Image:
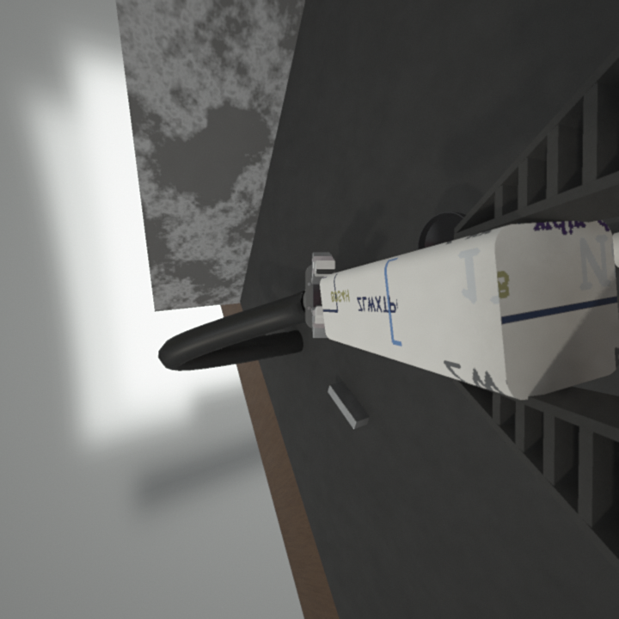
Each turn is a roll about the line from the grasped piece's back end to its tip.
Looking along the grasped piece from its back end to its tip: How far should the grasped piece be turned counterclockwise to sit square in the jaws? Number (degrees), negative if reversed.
-7

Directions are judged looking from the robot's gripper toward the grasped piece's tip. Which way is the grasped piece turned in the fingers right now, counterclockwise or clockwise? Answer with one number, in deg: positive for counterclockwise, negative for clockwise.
7
